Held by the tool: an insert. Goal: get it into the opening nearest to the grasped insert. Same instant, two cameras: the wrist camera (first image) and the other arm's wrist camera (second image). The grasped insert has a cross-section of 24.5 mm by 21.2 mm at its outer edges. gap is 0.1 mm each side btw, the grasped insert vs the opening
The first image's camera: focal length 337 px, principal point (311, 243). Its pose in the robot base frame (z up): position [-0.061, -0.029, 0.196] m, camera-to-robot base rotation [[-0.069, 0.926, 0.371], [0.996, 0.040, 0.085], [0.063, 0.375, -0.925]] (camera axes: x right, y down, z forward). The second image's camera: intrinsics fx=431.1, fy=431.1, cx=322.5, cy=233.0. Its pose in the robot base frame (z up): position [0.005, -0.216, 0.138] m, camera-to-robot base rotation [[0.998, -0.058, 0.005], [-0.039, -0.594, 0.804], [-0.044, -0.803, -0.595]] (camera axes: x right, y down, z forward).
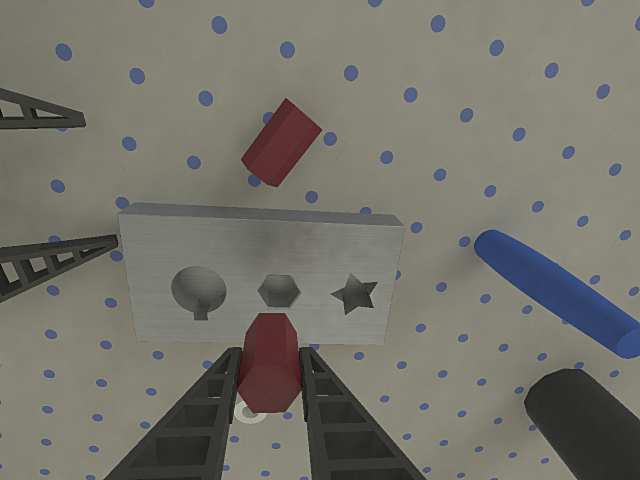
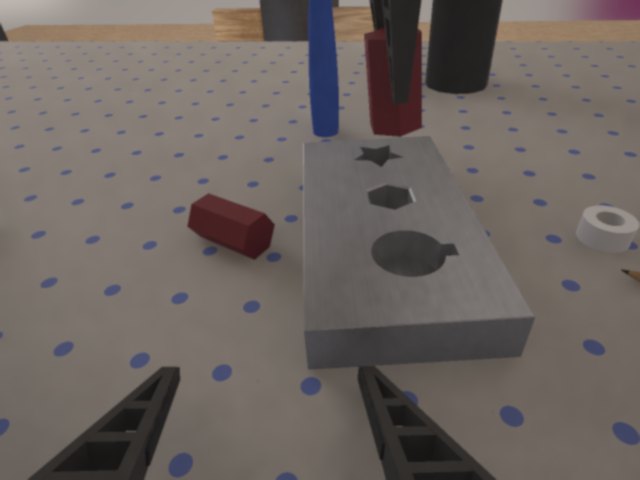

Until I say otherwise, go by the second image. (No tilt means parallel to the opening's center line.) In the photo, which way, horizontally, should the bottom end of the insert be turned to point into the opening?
Left
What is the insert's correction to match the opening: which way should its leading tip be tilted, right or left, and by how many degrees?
Left, 5 degrees
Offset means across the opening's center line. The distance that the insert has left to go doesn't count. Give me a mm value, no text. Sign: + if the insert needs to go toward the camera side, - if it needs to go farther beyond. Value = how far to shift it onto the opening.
-2
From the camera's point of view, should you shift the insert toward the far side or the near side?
The far side
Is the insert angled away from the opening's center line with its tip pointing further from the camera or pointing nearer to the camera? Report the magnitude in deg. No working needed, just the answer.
1° nearer
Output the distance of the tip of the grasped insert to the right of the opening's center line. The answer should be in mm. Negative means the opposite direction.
1
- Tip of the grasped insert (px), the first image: (271, 332)
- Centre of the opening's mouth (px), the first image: (278, 292)
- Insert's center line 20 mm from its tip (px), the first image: (270, 358)
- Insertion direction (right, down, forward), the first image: [-0.06, -0.37, 0.92]
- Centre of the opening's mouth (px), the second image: (390, 195)
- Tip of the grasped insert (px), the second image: (395, 126)
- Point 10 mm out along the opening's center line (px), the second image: (391, 178)
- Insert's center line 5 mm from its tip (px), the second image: (395, 115)
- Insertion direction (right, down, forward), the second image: [0.04, 0.80, 0.59]
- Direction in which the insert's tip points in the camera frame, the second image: [0.13, 0.81, 0.57]
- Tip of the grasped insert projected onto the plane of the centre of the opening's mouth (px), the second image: (391, 197)
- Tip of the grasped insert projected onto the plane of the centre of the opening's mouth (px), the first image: (274, 292)
